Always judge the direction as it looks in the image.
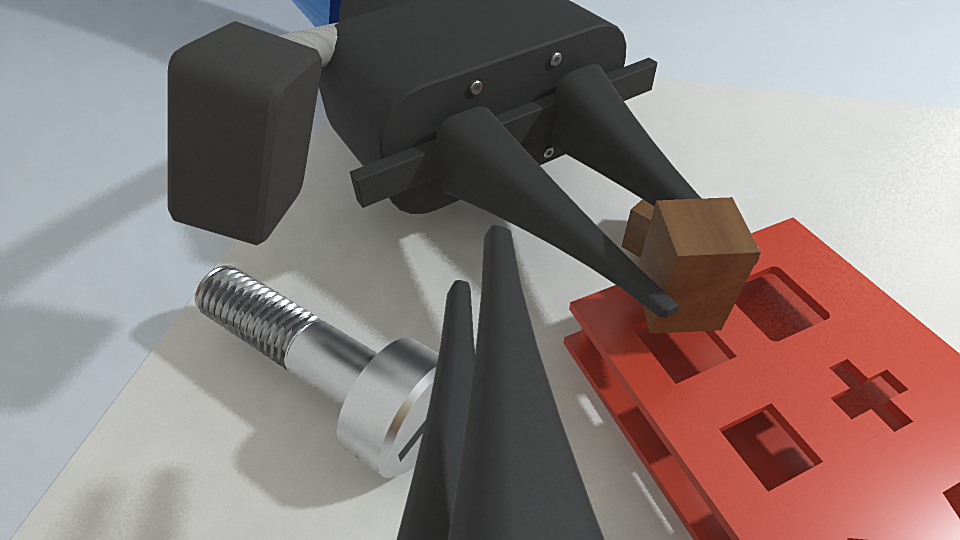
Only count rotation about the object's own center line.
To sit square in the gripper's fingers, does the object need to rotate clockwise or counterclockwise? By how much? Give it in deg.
counterclockwise, 30°
